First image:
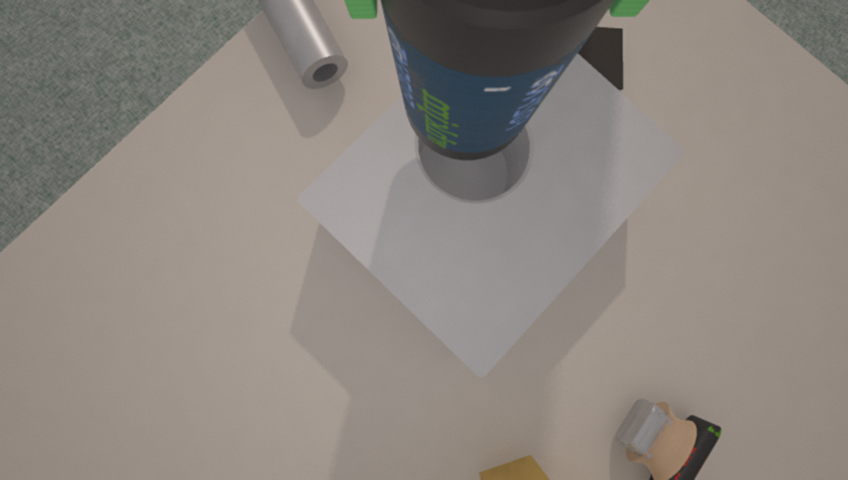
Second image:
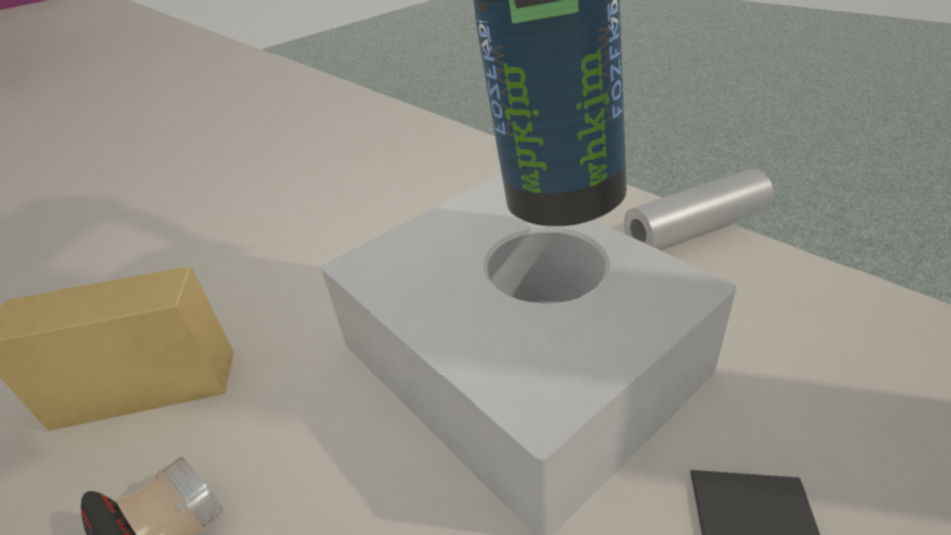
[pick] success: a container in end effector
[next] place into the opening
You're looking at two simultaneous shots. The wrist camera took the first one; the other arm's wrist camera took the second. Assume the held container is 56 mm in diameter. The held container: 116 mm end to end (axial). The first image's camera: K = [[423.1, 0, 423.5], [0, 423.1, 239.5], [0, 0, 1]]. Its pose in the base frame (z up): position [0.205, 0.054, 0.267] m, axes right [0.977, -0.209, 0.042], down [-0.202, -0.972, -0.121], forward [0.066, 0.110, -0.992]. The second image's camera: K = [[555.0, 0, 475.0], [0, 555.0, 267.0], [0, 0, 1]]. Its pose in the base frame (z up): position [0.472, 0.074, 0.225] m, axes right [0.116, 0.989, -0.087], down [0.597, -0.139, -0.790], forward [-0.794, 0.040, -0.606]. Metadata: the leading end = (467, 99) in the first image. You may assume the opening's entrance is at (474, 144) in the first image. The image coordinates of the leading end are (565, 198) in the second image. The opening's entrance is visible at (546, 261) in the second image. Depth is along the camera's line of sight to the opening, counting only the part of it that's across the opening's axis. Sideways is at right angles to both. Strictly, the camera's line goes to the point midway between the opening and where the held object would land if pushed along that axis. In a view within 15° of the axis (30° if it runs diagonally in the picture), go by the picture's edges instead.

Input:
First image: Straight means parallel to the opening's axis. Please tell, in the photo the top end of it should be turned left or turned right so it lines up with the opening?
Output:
right

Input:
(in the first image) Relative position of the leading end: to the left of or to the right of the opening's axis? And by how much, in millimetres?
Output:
Left, 11 mm

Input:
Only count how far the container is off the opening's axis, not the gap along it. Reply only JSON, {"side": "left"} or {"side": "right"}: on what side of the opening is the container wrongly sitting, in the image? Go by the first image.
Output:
{"side": "left"}

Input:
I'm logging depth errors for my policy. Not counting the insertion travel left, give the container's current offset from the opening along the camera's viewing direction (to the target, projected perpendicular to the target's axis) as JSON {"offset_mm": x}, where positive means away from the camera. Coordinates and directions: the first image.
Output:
{"offset_mm": 6}

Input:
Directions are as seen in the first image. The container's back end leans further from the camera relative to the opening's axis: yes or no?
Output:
No

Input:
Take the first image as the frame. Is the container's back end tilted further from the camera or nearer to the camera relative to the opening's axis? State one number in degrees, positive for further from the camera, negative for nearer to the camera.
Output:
-7

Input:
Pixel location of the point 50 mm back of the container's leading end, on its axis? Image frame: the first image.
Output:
(478, 45)

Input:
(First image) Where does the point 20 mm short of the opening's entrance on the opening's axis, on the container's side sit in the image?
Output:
(481, 129)

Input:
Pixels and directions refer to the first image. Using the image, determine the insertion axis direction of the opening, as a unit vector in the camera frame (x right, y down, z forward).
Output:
[-0.04, 0.12, 0.99]

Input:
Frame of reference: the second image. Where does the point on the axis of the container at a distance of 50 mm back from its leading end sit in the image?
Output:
(555, 93)

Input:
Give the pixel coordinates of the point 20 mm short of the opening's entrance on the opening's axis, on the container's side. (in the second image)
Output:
(545, 228)

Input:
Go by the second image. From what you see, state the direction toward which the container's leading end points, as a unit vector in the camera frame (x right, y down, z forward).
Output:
[0.18, 0.83, 0.53]

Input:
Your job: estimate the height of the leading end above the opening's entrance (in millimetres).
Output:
31 mm

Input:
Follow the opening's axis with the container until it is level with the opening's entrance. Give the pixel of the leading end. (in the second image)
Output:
(565, 251)

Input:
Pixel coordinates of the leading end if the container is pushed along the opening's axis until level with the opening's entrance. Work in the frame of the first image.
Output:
(458, 126)
